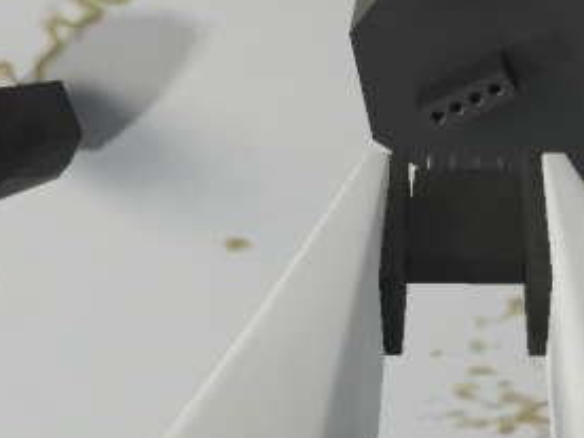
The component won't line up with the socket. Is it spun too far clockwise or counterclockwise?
It's spun 30° too far clockwise.

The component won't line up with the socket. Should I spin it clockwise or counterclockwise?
Spin it 30° counterclockwise.

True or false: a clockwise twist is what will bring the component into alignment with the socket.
False

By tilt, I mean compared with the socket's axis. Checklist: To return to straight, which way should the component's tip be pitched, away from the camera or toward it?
The tip should be pitched 8° toward the camera.

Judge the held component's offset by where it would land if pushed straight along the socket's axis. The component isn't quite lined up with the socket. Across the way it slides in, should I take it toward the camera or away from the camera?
toward

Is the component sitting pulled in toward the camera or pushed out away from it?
Pushed out away from the camera, 0.7 mm.
